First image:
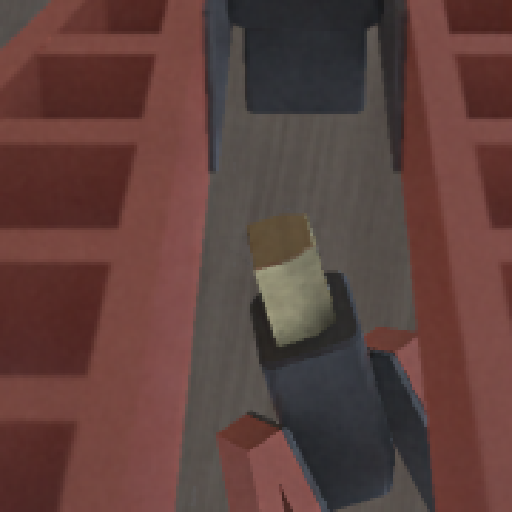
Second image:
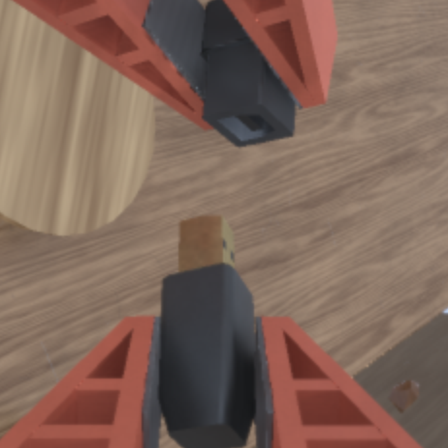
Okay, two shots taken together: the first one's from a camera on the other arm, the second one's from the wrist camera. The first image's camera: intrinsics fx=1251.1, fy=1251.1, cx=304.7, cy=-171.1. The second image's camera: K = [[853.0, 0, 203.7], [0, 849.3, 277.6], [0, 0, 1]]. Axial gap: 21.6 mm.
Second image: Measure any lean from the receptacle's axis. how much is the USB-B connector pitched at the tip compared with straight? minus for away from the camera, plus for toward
-16°

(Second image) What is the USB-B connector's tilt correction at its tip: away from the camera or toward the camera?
The tip needs 16° toward the camera.

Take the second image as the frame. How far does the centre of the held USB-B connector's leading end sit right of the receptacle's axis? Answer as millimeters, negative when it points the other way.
-5

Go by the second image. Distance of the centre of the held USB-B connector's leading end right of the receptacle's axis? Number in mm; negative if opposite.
-5

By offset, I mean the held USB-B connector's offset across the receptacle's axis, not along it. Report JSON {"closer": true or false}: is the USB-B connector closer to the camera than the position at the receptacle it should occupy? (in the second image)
{"closer": true}

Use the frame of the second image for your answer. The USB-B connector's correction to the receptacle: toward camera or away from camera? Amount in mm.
Away from camera, 3 mm.

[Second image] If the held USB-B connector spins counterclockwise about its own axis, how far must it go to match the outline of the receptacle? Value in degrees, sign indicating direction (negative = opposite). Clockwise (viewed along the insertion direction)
11

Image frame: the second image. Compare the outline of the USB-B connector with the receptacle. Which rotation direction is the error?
Clockwise
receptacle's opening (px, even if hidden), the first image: (305, 67)
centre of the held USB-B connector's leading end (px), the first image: (280, 237)
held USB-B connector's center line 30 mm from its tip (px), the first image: (335, 422)
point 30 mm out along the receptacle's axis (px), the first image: (305, 245)
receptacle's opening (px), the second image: (248, 126)
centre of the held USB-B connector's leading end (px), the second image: (208, 228)
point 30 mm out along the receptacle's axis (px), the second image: (234, 282)
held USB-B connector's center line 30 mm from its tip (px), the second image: (207, 385)
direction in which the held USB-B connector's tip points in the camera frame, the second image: [0.00, -0.83, 0.55]
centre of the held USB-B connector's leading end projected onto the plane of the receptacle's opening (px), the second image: (219, 116)
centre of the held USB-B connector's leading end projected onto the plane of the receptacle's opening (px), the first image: (278, 103)
